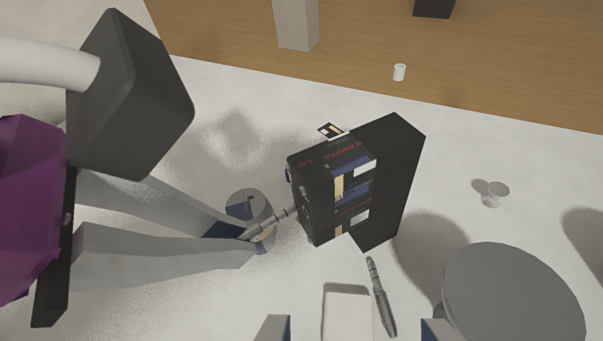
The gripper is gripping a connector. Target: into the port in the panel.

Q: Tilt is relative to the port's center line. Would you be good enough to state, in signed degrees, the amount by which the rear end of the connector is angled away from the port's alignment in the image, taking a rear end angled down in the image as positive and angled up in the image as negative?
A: +7°
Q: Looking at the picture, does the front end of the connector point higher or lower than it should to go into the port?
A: higher
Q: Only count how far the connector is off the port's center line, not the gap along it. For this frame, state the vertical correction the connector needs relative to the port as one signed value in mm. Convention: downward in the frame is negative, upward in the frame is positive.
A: -6.5 mm
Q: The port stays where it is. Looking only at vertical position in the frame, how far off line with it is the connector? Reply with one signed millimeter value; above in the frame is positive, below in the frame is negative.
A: +6.5 mm
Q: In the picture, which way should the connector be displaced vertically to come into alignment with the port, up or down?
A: Down
